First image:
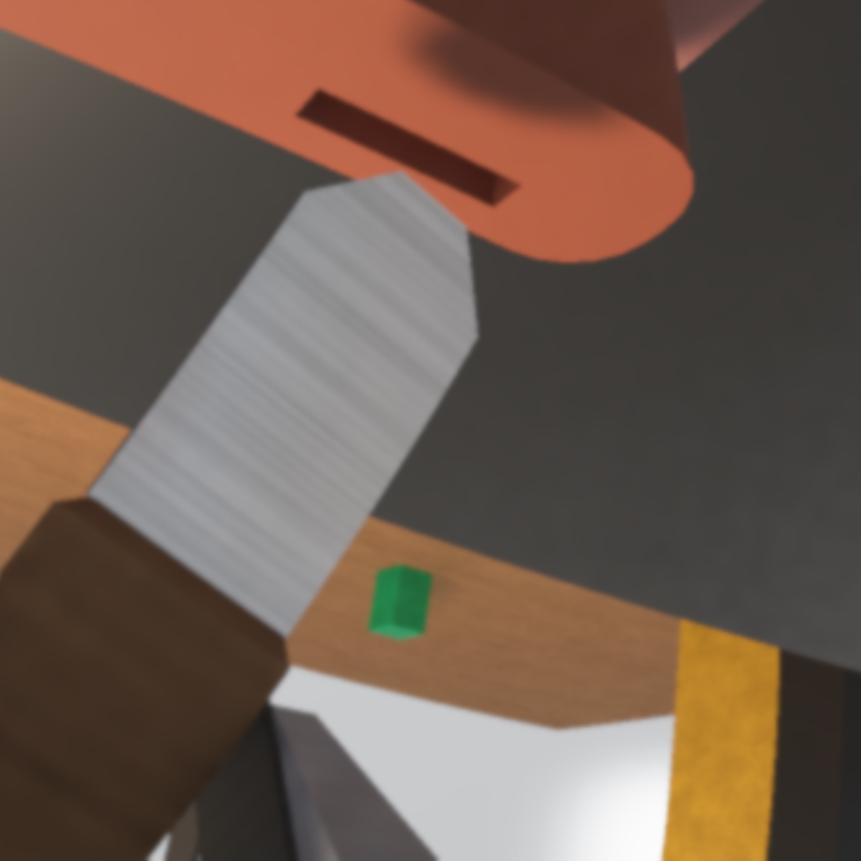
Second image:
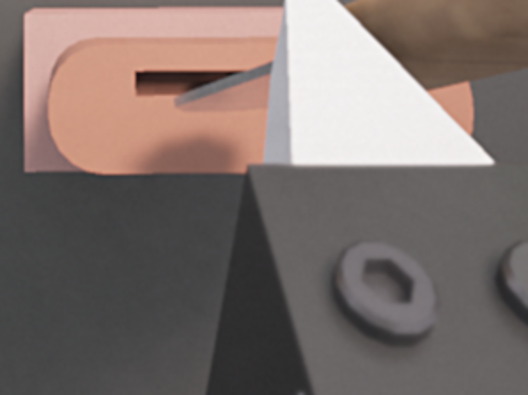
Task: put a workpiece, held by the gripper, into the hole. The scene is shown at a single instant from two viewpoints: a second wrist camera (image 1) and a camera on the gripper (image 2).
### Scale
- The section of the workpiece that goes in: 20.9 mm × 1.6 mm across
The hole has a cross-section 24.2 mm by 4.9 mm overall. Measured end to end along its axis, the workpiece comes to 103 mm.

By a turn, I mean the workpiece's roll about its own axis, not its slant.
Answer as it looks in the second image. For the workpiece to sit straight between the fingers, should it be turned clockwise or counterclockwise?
Clockwise
